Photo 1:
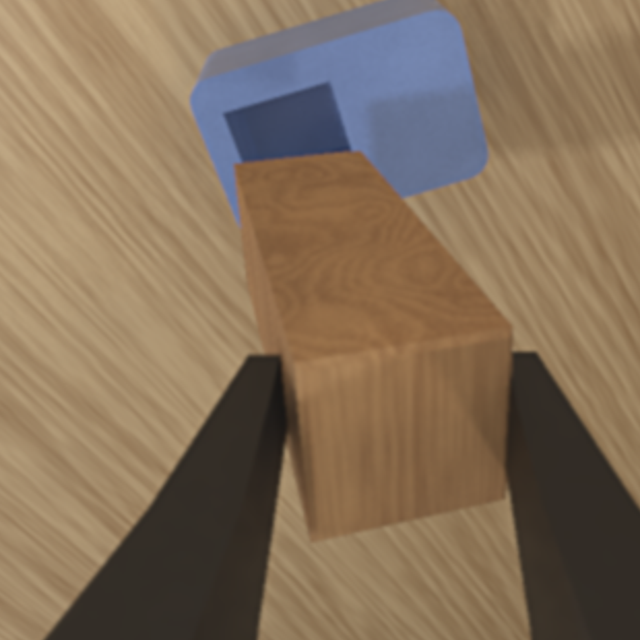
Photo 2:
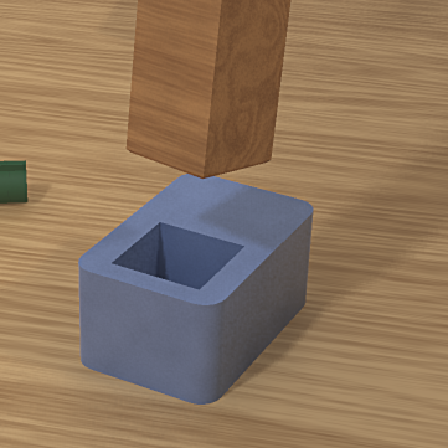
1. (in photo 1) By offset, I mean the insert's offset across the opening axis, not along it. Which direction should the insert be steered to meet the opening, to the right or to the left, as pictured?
It should be steered to the left.

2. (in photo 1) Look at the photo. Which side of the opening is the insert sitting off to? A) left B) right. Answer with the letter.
B

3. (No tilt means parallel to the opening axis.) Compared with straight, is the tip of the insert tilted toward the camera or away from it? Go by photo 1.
The tip is tilted 4° away from the camera.

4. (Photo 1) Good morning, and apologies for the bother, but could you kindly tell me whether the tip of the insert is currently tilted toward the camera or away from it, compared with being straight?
Away

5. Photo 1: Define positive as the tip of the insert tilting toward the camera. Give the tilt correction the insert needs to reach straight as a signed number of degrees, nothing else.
4

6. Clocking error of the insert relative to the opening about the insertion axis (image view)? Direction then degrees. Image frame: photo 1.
CW 14 deg

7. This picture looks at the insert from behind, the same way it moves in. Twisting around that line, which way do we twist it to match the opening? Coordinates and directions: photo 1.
Counterclockwise.

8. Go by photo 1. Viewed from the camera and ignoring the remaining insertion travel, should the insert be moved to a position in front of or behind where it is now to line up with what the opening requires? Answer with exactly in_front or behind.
in_front

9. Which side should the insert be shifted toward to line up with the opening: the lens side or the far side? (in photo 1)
the lens side

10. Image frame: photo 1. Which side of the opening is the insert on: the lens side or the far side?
the far side

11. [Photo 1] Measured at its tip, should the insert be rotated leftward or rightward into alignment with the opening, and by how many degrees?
Rightward, 9°

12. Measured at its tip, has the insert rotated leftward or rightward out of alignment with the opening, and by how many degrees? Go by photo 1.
Leftward, 9°

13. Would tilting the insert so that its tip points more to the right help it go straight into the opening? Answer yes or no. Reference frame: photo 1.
yes
